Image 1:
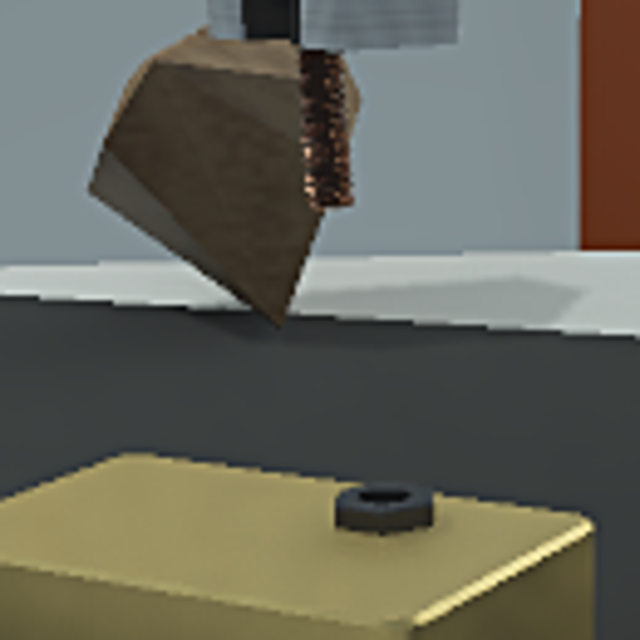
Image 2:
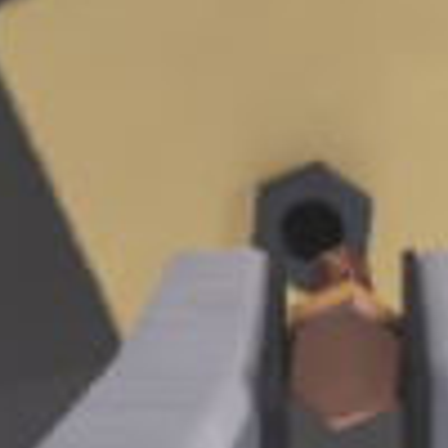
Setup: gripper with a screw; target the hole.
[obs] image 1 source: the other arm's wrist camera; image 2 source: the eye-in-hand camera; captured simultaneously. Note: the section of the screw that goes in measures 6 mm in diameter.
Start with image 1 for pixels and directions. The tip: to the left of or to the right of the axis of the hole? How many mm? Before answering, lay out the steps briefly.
Tip at [331, 205], hole at [384, 496]
Gap along the axis ≈ 37.2 mm
Pushed straight in, it lands at [341, 498]
Its miss has a component of 42.6 px to the left
Scale that way ≈ 7.71 px/mm
Offset = 42.6 / 7.71 = 5.5 mm
So: 5.5 mm left
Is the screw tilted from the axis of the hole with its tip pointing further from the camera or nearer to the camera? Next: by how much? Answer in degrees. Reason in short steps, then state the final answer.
If it were straight, the screw would be seen about 81° from end-on
It's seen about 80° from end-on
Its tail end leans 81 - 80 = 1° nearer to the camera, so its tip points further from the camera
So: 1° further
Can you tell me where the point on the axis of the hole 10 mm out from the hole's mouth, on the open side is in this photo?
[382, 420]
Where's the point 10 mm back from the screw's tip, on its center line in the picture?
[324, 121]
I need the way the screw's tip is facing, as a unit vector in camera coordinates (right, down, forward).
[0.09, 0.90, 0.42]
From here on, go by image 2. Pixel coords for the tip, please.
[340, 280]
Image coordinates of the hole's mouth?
[311, 231]
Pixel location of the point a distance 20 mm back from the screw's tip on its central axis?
[343, 331]
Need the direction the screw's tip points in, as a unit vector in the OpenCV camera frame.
[0.02, -0.17, 0.99]
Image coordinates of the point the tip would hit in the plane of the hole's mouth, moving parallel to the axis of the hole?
[338, 188]
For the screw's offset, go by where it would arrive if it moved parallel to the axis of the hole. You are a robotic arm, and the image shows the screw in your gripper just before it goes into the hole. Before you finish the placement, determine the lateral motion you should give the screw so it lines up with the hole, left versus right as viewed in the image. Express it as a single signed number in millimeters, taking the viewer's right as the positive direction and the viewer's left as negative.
-2.9 mm
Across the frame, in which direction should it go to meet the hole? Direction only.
left
